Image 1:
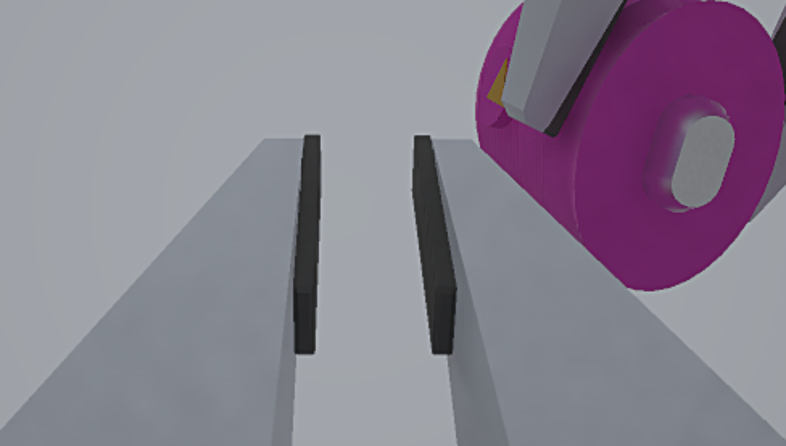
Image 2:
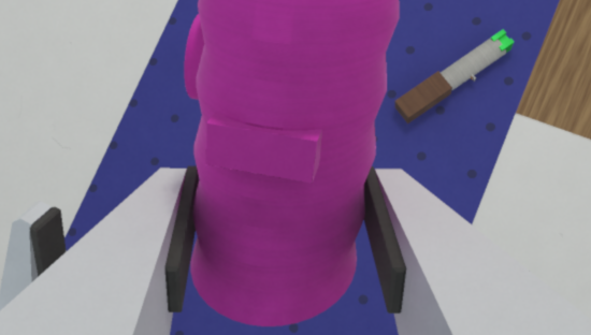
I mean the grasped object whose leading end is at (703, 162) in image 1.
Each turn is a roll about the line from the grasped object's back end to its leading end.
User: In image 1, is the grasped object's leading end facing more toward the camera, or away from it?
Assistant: toward

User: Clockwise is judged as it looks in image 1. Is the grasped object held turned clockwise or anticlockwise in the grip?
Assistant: anticlockwise

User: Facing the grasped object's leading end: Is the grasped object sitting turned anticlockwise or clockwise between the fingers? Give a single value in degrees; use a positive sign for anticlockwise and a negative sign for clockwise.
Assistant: +13

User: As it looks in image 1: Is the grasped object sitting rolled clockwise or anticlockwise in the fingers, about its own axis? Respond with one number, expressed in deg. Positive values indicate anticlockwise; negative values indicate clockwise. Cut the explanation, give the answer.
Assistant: +13

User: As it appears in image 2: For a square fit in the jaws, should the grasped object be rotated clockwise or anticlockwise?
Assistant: anticlockwise
